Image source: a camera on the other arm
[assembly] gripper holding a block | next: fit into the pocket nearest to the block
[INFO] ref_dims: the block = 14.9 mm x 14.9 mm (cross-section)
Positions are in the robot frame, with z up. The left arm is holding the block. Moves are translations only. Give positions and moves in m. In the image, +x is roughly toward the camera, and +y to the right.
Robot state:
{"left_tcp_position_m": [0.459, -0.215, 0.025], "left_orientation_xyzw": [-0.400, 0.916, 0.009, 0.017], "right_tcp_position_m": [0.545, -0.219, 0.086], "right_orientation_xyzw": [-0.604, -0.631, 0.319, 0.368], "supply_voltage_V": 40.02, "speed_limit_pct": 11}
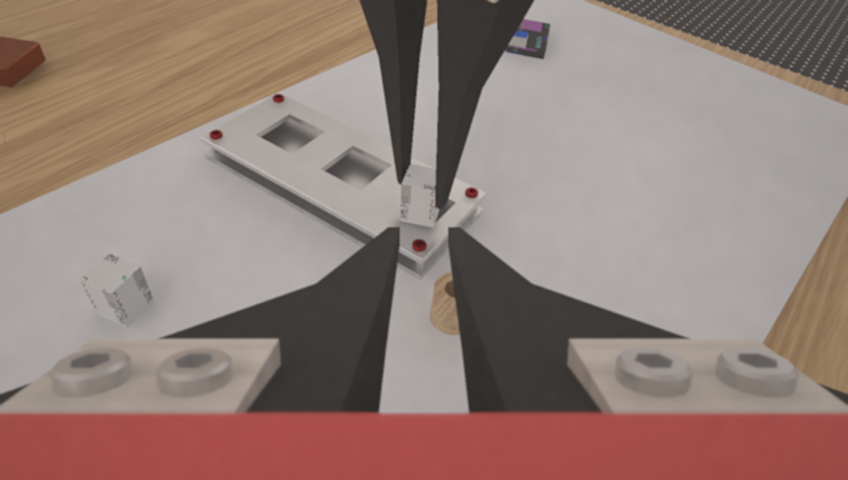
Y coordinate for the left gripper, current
-0.215
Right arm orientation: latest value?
[-0.604, -0.631, 0.319, 0.368]
